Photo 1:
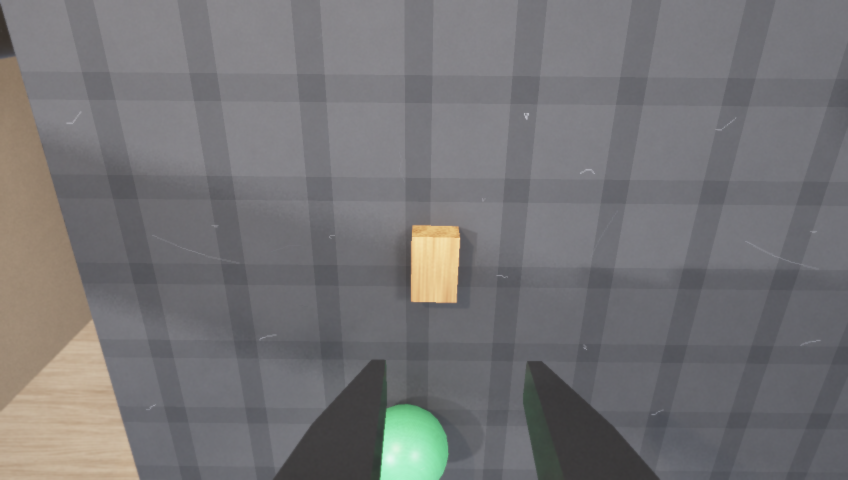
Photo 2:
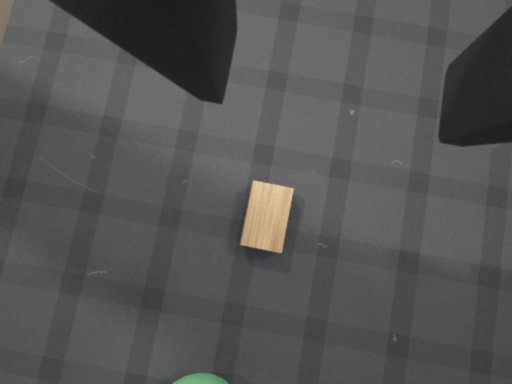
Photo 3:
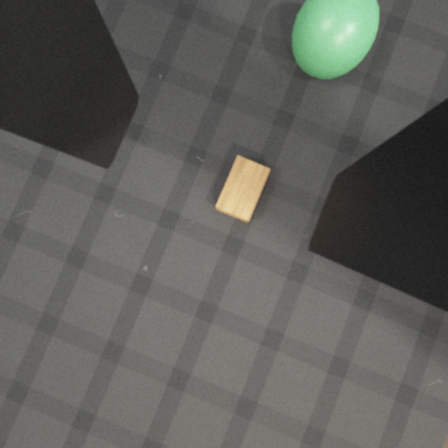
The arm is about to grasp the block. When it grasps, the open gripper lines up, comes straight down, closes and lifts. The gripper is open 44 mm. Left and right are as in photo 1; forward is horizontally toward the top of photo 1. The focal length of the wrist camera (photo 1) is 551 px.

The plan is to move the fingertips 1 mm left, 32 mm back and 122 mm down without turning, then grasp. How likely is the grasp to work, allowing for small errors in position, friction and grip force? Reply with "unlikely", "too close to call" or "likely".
too close to call
